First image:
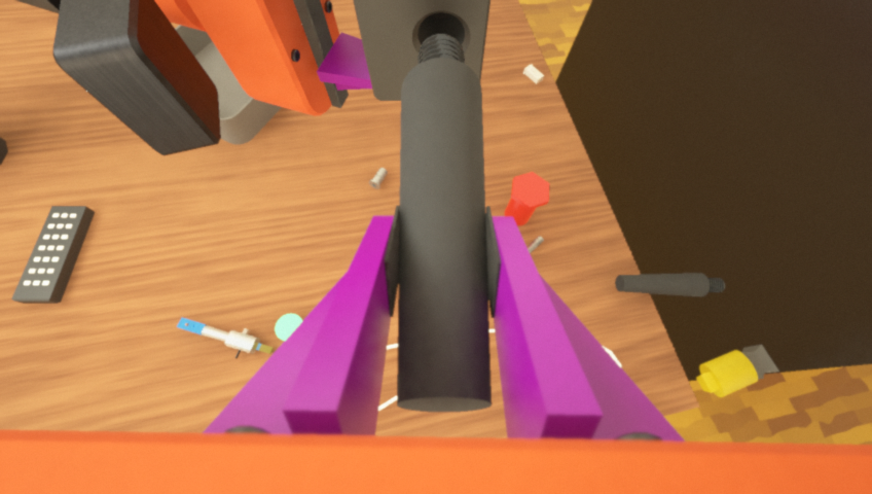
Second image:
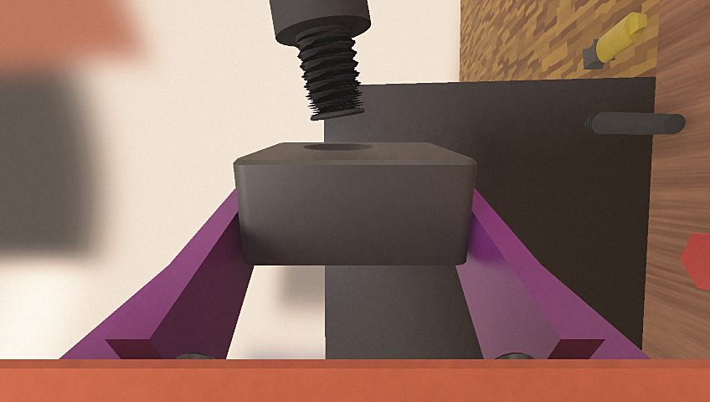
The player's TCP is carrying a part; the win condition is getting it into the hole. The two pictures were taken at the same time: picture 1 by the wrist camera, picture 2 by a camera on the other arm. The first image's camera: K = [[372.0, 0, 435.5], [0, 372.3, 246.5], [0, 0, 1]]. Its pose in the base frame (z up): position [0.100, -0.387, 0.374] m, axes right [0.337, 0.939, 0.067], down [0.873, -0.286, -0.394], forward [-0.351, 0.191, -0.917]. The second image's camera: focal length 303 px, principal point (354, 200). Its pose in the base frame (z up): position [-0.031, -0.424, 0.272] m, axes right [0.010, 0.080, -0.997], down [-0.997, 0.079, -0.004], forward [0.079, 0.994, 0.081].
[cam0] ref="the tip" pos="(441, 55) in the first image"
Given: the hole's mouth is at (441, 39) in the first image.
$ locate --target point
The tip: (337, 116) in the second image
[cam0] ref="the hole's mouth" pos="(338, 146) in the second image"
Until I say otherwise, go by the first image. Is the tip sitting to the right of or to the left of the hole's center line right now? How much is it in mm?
0 mm
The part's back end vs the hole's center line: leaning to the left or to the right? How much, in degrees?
0°
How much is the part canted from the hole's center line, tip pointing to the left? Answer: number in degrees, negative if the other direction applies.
0
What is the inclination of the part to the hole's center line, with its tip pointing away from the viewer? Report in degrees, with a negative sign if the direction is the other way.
9
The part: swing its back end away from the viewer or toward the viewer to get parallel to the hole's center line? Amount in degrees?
Away, 9°
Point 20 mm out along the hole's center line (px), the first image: (441, 82)
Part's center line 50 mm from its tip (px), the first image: (442, 164)
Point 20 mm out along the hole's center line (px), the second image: (337, 71)
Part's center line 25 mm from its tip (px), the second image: (321, 17)
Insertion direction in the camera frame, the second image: [0.00, 0.96, 0.27]
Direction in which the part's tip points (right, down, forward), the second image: [0.16, 0.95, 0.26]
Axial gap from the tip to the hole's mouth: 8 mm
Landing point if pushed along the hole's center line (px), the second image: (338, 146)
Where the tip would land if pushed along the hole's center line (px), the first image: (441, 38)
